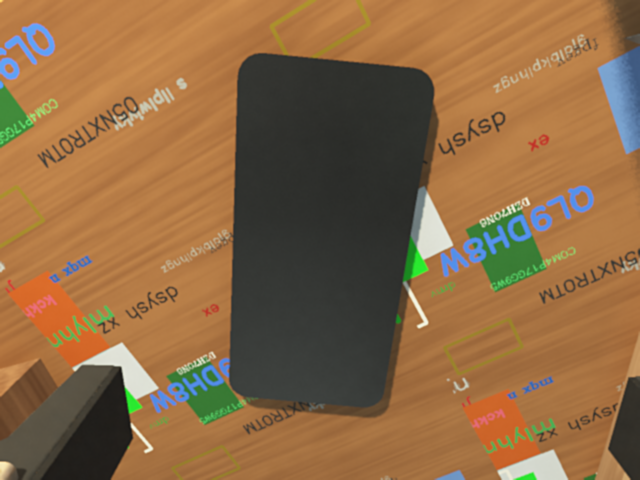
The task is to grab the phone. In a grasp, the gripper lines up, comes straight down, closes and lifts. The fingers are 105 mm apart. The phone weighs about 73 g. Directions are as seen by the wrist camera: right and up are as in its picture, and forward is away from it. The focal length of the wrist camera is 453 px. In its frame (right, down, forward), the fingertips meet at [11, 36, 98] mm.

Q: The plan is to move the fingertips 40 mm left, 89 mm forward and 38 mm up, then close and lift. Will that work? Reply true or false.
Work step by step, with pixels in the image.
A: Open fingertips: [122, 233] and [377, 237]
Their height above the table: 4 mm
Way in: a finger hits the phone at [382, 218].
Answer: false
